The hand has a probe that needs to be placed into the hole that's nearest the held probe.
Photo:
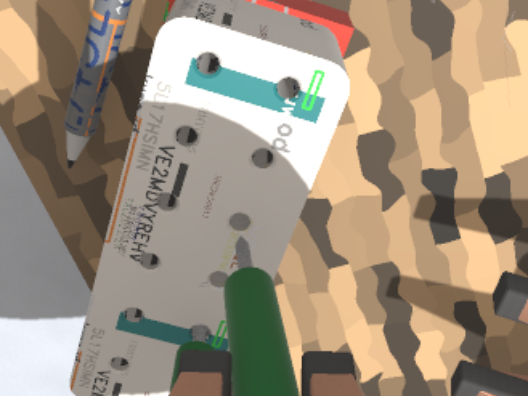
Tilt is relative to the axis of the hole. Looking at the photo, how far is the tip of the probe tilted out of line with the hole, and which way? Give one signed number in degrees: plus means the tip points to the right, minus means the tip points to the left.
-6°
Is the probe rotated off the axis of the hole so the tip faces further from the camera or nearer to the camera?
Further
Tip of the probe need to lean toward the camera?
Yes
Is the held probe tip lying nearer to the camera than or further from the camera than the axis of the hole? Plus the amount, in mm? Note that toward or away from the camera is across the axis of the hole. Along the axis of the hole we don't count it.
3.4 mm further
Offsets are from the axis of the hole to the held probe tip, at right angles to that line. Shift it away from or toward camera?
Toward
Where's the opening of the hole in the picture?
(239, 223)
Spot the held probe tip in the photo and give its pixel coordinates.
(240, 236)
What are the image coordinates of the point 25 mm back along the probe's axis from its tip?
(248, 285)
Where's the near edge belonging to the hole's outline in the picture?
(240, 214)
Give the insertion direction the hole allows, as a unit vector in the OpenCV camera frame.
[0.02, -0.46, 0.89]
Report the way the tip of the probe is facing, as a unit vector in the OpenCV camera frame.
[-0.10, -0.35, 0.93]
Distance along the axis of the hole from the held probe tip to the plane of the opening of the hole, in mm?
1.1 mm
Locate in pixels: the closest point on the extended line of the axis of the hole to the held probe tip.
(239, 226)
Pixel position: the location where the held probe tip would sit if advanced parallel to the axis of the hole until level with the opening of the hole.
(240, 234)
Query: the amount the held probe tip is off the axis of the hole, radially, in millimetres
3.4
